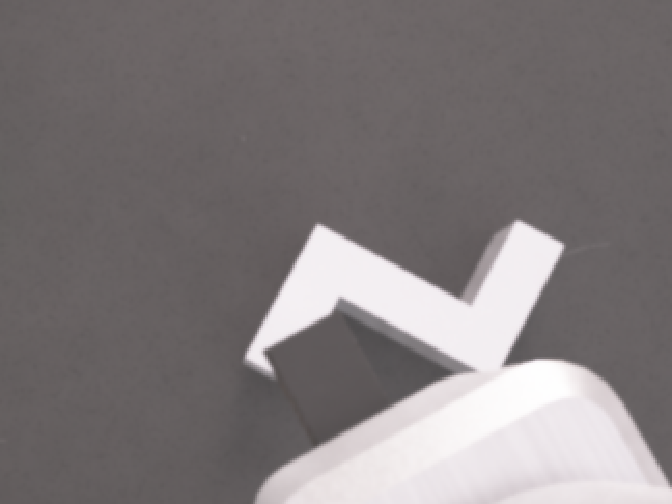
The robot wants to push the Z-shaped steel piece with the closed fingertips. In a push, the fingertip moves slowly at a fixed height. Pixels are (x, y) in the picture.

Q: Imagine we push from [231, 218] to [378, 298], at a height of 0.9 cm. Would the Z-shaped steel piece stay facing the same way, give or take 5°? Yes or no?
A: Yes

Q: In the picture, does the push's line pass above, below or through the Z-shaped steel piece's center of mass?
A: Through it
